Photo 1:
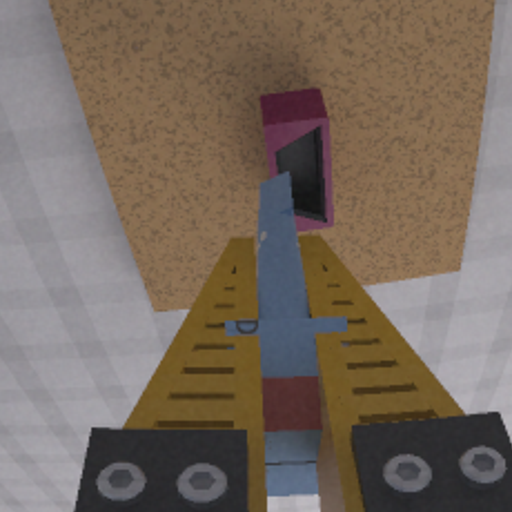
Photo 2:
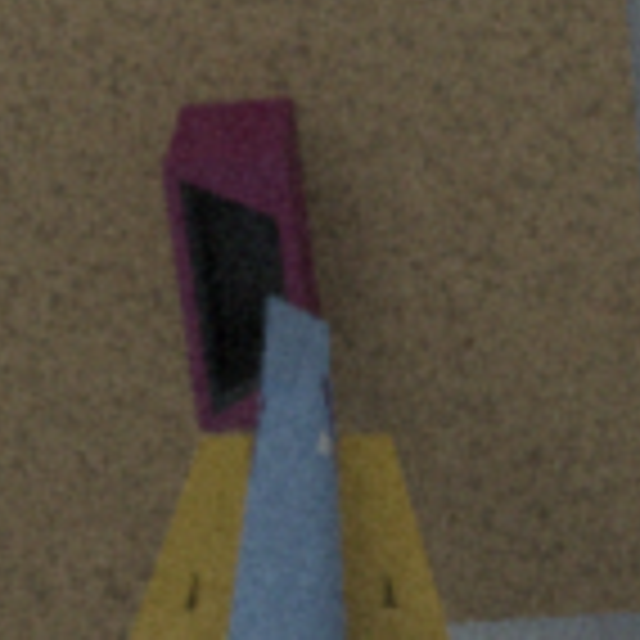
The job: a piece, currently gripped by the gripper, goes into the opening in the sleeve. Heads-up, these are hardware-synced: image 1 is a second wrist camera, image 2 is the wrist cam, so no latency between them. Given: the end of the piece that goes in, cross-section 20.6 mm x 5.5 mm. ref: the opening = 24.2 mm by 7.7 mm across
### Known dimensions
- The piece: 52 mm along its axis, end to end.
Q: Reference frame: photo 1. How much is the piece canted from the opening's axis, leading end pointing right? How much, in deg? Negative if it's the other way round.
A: 3
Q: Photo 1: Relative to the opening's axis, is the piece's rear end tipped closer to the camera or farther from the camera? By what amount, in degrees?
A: 1 degree closer
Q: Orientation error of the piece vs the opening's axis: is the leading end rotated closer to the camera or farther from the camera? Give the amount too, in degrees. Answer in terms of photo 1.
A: 1 degree farther
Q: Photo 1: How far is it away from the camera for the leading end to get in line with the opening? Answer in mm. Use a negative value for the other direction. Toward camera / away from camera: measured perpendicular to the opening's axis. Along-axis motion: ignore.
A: 2.6
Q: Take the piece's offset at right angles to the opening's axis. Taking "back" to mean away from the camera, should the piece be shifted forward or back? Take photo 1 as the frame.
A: back
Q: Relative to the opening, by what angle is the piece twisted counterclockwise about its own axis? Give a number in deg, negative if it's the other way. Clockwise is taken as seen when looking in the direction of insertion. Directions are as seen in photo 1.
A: -6
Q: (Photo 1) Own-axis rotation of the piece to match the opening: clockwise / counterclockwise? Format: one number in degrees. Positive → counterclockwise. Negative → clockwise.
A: 6
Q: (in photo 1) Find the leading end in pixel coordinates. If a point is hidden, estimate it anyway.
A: (273, 209)
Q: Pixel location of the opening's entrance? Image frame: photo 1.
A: (301, 180)
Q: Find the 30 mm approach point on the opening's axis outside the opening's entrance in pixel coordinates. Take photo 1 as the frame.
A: (322, 295)
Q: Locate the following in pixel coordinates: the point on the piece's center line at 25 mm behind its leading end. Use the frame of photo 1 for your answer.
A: (280, 314)
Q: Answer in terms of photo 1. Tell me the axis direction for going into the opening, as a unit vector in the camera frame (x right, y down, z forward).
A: [-0.06, -0.64, 0.77]
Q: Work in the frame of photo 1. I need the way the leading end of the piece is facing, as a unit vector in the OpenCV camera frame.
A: [-0.01, -0.64, 0.77]
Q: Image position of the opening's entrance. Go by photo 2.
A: (241, 296)
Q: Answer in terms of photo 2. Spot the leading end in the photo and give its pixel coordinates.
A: (300, 388)
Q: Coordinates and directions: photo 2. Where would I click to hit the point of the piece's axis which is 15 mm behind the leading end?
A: (294, 534)
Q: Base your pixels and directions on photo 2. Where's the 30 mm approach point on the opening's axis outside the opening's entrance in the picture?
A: (194, 572)
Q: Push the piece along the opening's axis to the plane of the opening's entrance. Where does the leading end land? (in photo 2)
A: (307, 312)
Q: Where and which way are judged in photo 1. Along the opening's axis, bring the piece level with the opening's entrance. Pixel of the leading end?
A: (268, 176)
